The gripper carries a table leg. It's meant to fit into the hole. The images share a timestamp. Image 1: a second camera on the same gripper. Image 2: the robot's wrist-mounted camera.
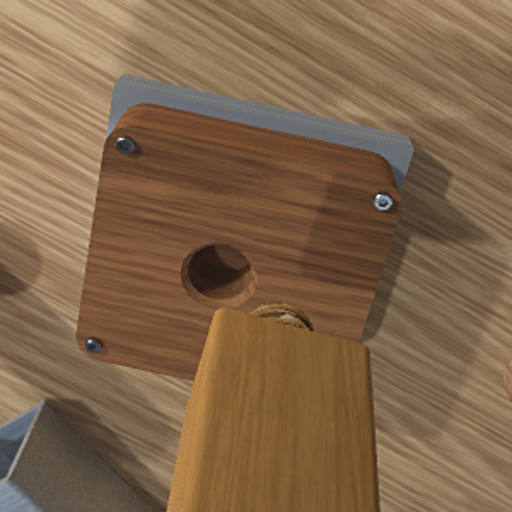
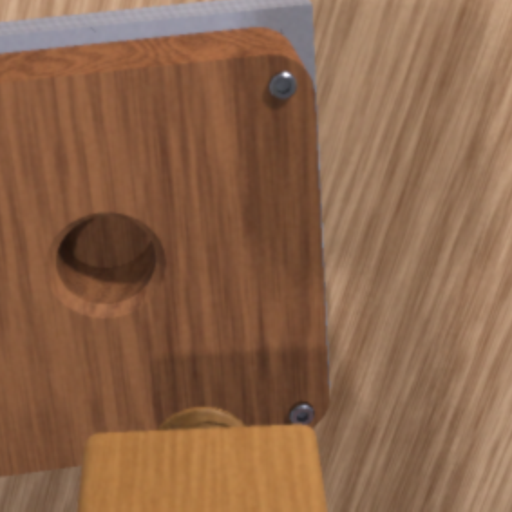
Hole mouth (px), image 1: [218, 276]
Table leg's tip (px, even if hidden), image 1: [278, 329]
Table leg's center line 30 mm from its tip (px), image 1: [268, 466]
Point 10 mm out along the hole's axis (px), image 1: [214, 302]
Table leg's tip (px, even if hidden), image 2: [202, 448]
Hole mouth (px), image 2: [106, 266]
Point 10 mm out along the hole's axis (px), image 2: [105, 299]
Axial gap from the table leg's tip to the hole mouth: 2.97 cm
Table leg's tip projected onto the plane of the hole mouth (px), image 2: [187, 325]
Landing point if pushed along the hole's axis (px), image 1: [280, 246]

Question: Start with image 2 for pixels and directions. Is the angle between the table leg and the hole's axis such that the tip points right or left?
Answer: Right

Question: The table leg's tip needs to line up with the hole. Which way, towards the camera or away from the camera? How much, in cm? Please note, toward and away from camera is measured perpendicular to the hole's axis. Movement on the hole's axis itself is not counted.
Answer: Towards, 1.34 cm

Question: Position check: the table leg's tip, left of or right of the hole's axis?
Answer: Right

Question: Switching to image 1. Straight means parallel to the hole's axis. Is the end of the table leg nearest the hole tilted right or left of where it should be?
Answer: right

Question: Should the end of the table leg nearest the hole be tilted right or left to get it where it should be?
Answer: left
